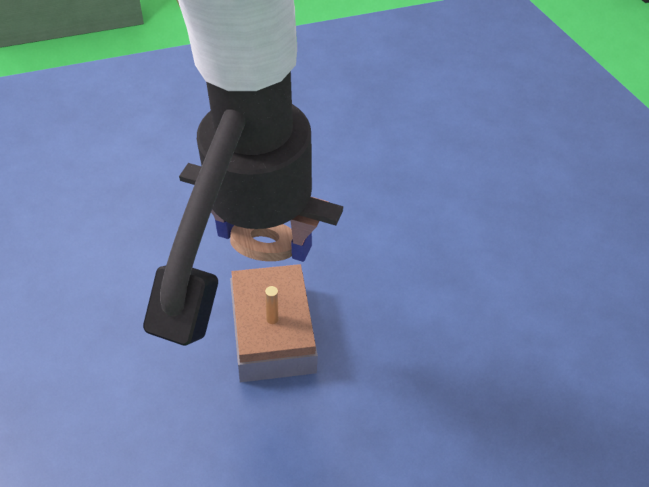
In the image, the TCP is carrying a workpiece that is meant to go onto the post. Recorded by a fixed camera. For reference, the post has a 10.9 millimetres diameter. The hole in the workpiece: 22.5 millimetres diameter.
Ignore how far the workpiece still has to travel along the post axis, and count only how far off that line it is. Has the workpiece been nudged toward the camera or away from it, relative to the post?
Toward it
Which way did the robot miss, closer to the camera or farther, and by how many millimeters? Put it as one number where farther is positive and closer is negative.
-12.9 mm
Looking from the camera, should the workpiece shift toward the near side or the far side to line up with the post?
Far side
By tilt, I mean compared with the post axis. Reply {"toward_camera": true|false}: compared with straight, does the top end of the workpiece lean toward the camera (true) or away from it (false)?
{"toward_camera": false}
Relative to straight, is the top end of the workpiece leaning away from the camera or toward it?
It leans 18 degrees away from the camera.
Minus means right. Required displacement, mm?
-4.9 mm
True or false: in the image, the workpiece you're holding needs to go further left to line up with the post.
False
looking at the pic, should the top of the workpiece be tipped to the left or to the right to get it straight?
left
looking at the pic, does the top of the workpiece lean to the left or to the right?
right
